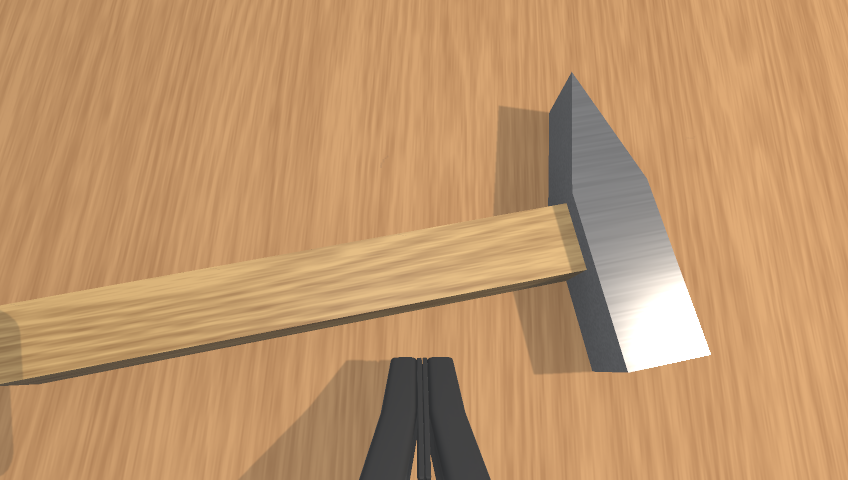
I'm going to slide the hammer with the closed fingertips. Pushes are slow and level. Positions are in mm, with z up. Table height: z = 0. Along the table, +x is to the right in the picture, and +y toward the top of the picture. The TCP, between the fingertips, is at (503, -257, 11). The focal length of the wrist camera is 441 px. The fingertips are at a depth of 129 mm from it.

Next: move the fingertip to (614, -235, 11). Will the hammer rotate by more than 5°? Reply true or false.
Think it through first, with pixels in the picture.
The push goes from (421, 374) to (776, 301).
In the picture, it goes mostly right.
The center of mass is at (575, 249).
The push's line passes below the center of mass.
Pushing right, below the center of mass, turns it counterclockwise.
Answer: true

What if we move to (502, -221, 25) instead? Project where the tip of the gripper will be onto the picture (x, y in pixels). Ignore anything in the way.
(421, 244)

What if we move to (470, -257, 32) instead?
(290, 376)

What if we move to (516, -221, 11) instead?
(465, 255)

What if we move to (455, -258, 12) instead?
(256, 377)
